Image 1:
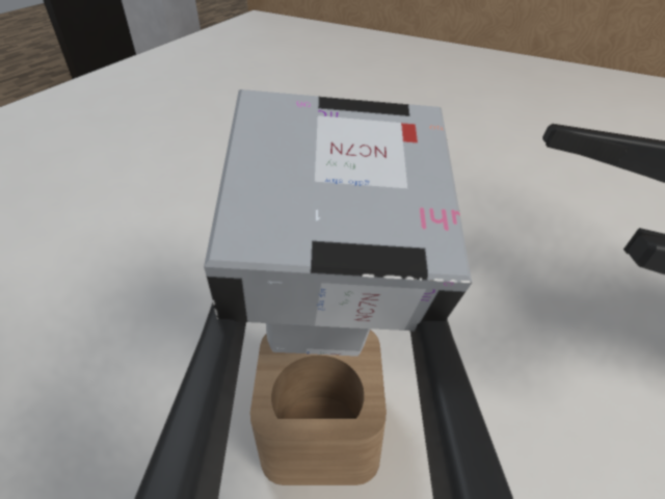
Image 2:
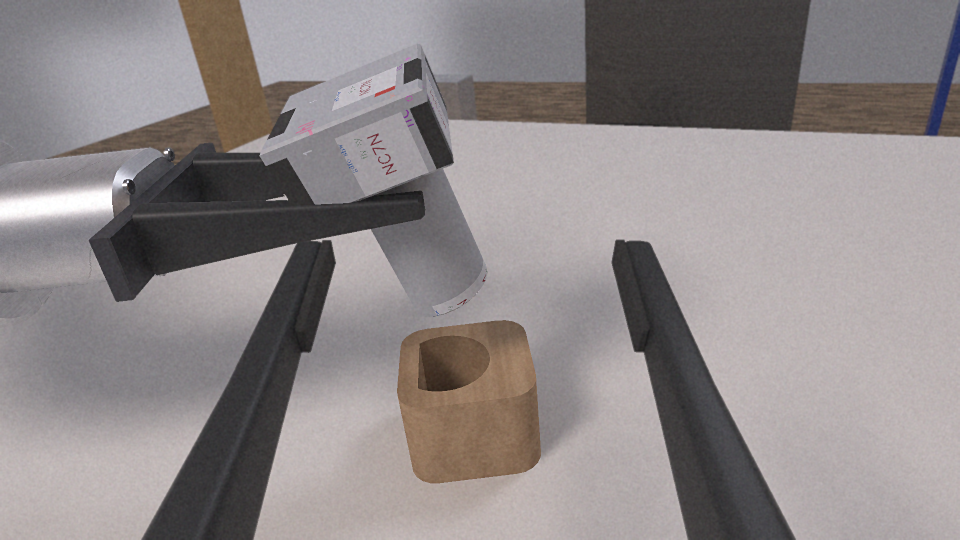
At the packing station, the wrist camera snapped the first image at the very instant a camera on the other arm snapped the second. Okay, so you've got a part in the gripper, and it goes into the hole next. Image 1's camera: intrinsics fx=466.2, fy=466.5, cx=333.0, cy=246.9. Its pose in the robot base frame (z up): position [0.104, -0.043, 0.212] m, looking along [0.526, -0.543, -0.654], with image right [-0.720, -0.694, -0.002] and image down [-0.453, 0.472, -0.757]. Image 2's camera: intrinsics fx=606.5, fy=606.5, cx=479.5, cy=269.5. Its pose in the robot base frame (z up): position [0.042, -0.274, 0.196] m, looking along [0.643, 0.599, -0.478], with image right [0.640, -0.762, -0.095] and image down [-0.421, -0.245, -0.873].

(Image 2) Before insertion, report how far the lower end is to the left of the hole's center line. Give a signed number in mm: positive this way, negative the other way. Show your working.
Lower end at (444, 286), hole at (445, 361)
Gap along the axis ≈ 37.3 mm
Pushed straight in, it lands at (455, 361)
Its miss has a component of 10.3 px to the right
Scale that way ≈ 2.32 px/mm
Offset = 10.3 / 2.32 = 4.4 mm
=> -4.4
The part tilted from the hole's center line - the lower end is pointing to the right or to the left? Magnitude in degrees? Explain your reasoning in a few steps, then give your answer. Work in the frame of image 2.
Lower end at (444, 286)
50 mm back along its center line: (391, 182)
If it were straight, that would be at (427, 168)
The difference has a component of 37.5 px to the left
At about 2.79 px/mm, that's 37.5 / 2.79 = 13.4 mm
Its top leans asin(13.4 / 50) = 16° that way, so its lower end points to the right
=> 16 degrees right
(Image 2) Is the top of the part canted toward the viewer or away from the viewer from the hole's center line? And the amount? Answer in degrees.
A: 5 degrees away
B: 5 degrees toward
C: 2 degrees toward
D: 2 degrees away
B
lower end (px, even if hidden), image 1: (316, 328)
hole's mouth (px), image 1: (317, 393)
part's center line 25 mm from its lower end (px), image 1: (321, 296)
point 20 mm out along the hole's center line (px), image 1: (316, 365)
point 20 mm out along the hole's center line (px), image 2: (439, 323)
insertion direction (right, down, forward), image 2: [0.09, 0.87, 0.48]
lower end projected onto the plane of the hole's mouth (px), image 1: (318, 384)
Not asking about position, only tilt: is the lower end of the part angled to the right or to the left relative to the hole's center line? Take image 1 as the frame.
left
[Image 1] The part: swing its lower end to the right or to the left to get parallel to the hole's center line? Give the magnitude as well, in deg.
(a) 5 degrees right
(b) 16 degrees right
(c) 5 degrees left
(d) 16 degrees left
a
